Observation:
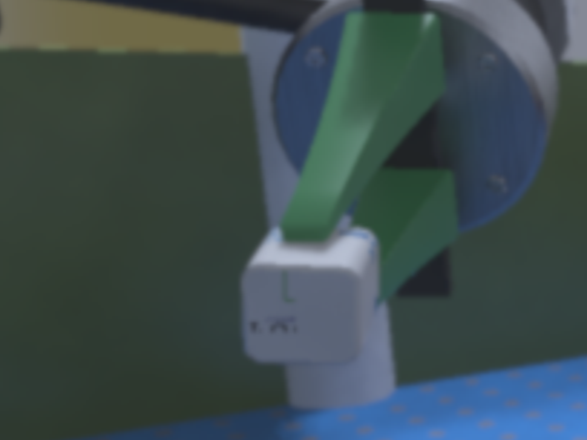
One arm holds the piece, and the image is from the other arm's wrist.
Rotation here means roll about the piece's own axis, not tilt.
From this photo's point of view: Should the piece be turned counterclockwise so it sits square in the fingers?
Yes
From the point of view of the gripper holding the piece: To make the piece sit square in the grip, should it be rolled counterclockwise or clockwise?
Clockwise
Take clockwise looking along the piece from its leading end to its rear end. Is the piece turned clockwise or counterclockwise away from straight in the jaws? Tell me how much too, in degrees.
Clockwise, 5°
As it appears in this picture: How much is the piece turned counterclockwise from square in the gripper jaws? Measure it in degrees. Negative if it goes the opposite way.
-5
